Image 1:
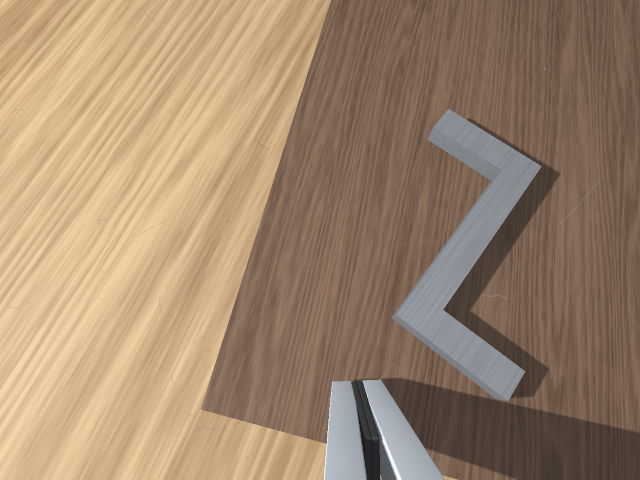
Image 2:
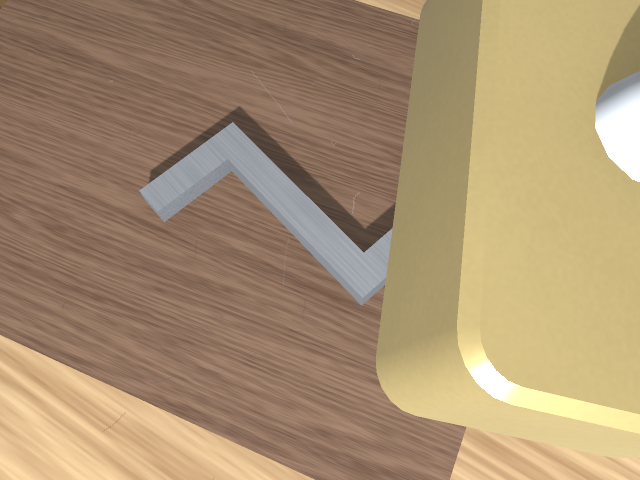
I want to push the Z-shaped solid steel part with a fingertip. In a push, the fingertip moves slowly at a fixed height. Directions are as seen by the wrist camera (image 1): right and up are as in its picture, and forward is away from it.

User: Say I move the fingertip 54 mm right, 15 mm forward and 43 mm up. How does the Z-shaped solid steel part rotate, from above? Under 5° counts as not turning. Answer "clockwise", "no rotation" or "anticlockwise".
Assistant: anticlockwise

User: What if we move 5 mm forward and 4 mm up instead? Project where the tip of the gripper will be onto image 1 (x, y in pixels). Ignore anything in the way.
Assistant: (356, 385)

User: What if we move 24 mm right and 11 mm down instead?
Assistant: (411, 424)

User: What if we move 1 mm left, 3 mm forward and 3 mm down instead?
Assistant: (355, 403)

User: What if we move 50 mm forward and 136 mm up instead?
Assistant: (348, 129)
